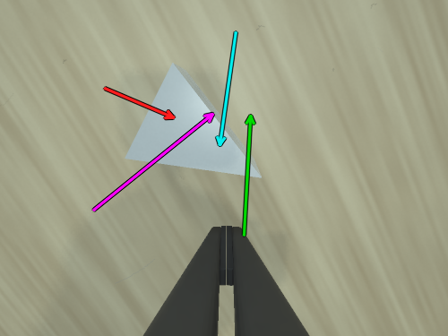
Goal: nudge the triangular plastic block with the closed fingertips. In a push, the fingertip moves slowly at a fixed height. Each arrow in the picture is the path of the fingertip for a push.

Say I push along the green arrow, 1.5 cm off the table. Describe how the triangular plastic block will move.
It slides, and turns counterclockwise by about 50° (seen from above).
